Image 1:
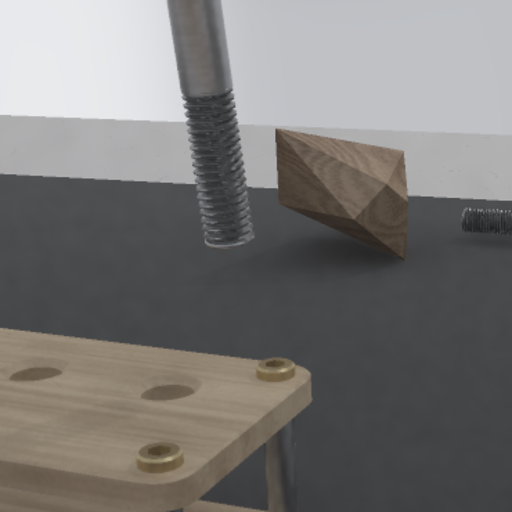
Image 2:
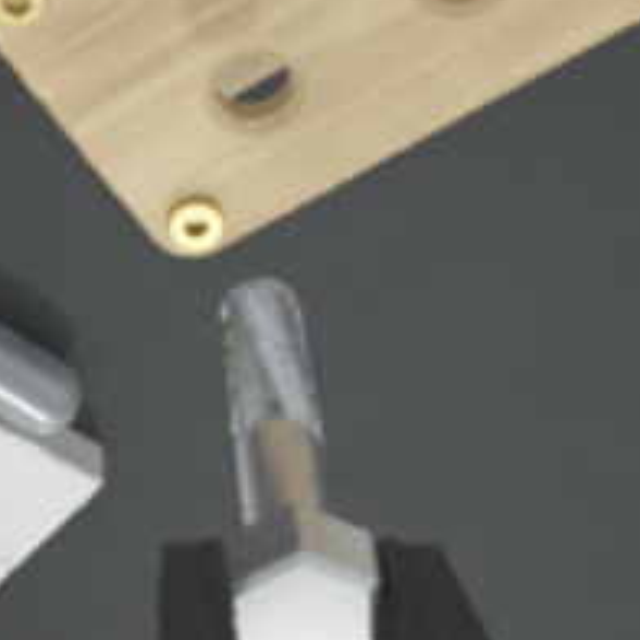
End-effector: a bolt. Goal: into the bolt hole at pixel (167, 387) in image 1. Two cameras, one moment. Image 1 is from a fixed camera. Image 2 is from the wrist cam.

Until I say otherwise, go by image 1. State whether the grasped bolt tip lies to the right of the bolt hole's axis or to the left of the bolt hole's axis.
Right
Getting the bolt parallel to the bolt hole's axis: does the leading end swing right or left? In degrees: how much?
Left, 4.4°
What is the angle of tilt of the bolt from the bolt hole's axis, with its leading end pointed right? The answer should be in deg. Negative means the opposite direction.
4.4
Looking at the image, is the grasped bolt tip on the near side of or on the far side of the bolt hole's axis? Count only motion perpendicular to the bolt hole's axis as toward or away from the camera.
Far side
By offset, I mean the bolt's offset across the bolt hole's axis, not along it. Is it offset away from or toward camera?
Away
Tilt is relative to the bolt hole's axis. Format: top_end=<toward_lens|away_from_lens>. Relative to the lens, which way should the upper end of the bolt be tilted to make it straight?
top_end=away_from_lens
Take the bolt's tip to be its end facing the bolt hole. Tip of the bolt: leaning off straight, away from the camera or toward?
Away
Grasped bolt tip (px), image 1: [229, 240]
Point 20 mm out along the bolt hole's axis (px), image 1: [156, 265]
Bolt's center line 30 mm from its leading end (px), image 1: [201, 48]
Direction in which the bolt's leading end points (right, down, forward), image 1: [0.07, 0.91, 0.41]
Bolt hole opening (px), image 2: [254, 93]
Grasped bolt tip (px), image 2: [260, 310]
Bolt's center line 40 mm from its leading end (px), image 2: [294, 564]
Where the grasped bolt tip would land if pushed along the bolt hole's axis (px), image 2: [241, 186]
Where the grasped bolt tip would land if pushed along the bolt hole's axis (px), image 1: [238, 371]
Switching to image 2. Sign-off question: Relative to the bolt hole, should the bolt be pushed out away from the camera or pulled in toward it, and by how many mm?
In toward the camera, 12 mm
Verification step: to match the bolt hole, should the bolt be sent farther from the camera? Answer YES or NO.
NO
